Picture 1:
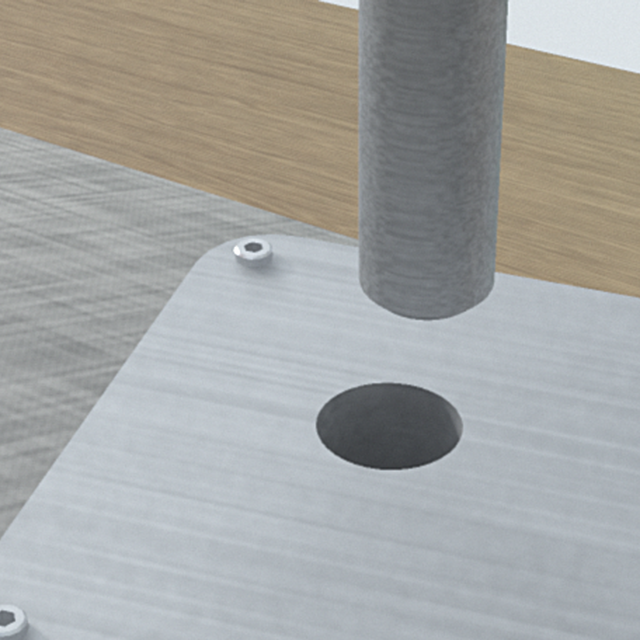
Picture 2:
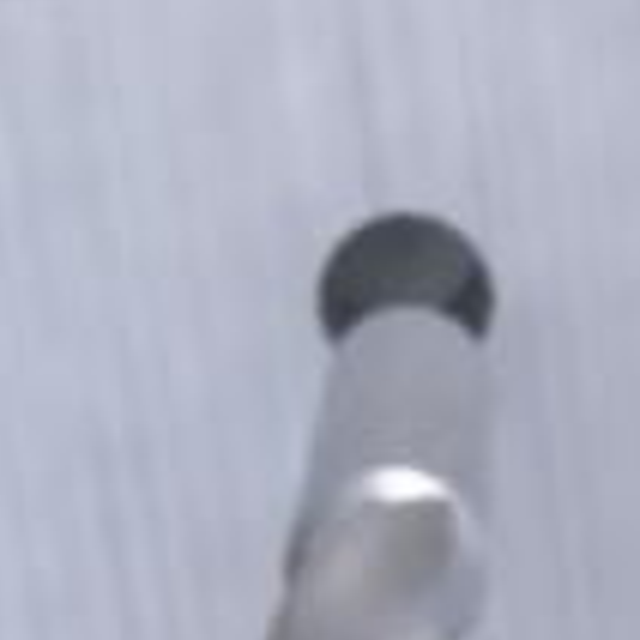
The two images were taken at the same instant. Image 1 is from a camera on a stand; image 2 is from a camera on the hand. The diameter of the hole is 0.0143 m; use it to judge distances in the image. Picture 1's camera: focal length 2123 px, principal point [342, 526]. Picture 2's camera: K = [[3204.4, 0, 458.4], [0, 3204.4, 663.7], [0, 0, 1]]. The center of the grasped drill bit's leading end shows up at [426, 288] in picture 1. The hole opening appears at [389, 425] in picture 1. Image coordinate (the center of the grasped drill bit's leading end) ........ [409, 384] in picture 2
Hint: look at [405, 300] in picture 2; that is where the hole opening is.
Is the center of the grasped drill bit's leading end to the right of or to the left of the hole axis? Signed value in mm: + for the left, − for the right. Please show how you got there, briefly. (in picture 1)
Leading end at [426, 288], hole at [389, 425]
Gap along the axis ≈ 16.6 mm
Pushed straight in, it lands at [420, 434]
Its miss has a component of 31.3 px to the right
Scale that way ≈ 10.36 px/mm
Offset = 31.3 / 10.36 = 3.0 mm
Answer: -3.0

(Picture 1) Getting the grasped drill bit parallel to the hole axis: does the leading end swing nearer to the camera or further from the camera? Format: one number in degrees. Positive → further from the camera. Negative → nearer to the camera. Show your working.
If it were straight, the grasped drill bit would be seen about 57° from end-on
It's seen about 55° from end-on
Its rear end leans 57 - 55 = 2° nearer to the camera, so its leading end points further from the camera
Answer: -2

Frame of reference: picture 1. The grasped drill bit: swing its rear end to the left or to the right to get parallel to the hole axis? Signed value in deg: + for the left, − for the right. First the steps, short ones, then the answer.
Leading end at [426, 288]
20 mm back along its center line: [431, 95]
If it were straight, that would be at [434, 90]
The difference has a component of 3.5 px to the left
At about 11.74 px/mm, that's 3.5 / 11.74 = 0.3 mm
Its rear end leans asin(0.3 / 20) = 1° that way, so its leading end points to the right
Answer: -1

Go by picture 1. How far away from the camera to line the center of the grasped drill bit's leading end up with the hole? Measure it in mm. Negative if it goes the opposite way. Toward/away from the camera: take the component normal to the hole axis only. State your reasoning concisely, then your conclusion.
Leading end at [426, 288], hole at [389, 425]
Gap along the axis ≈ 16.6 mm
Pushed straight in, it lands at [420, 434]
Its miss has a component of 8.0 px nearer to the camera
Scale that way ≈ 6.18 px/mm
Offset = 8.0 / 6.18 = 1.3 mm
Answer: 1.3
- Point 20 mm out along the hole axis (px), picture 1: [394, 248]
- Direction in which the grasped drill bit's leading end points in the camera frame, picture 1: [0.01, 0.75, 0.66]
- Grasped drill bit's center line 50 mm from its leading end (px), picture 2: [388, 558]
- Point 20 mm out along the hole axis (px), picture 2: [409, 350]
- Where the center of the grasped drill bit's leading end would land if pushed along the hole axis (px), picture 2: [405, 341]
